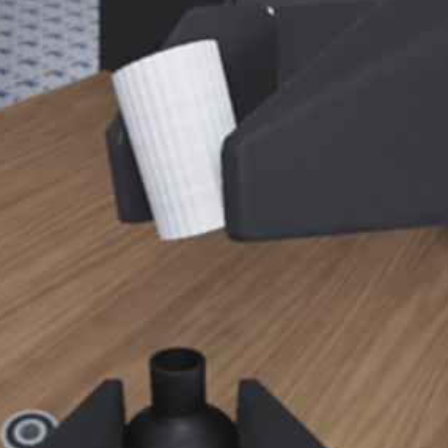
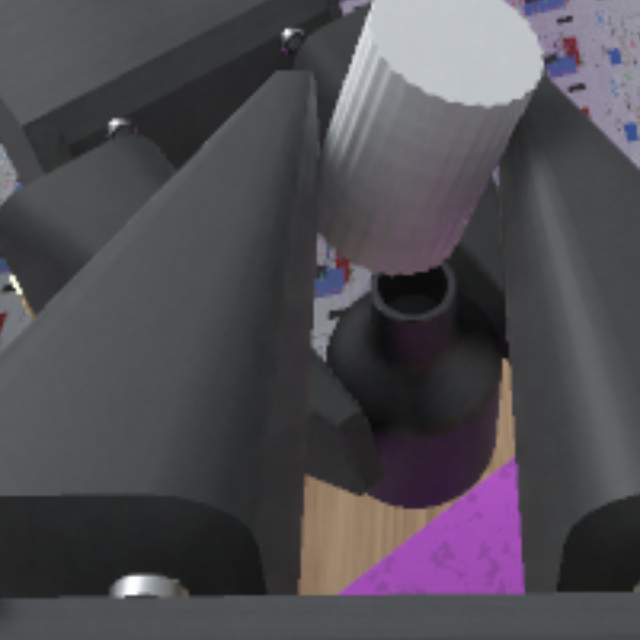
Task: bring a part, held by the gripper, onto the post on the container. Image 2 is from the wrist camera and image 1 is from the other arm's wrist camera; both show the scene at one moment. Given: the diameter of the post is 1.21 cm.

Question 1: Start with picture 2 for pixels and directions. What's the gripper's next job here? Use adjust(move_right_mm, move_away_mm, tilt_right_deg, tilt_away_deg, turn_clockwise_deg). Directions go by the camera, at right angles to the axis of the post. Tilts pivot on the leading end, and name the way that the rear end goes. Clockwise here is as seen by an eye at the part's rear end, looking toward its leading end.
adjust(3.2, 7.1, -17, -2, 0)
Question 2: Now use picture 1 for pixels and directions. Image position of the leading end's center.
(207, 223)
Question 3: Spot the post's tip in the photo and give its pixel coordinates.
(177, 359)
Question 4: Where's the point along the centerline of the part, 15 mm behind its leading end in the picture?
(185, 141)
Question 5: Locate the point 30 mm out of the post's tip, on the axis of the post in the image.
(171, 214)
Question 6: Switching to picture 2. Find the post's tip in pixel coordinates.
(412, 284)
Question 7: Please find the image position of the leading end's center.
(385, 209)
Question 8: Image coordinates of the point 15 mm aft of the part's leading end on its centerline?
(420, 125)
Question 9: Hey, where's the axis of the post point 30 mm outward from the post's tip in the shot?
(410, 146)
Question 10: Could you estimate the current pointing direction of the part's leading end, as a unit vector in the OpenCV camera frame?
[-0.28, 0.69, 0.67]
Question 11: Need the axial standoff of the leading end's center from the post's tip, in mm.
27.1
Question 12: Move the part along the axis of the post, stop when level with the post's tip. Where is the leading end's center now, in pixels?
(390, 330)
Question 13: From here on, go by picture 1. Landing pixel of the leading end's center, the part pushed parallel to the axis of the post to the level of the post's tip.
(208, 349)
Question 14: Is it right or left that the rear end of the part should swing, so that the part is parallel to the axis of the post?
Right
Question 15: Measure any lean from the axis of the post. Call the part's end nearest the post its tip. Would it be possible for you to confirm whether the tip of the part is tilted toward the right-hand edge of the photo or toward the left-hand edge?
It is tilted toward the right-hand edge.
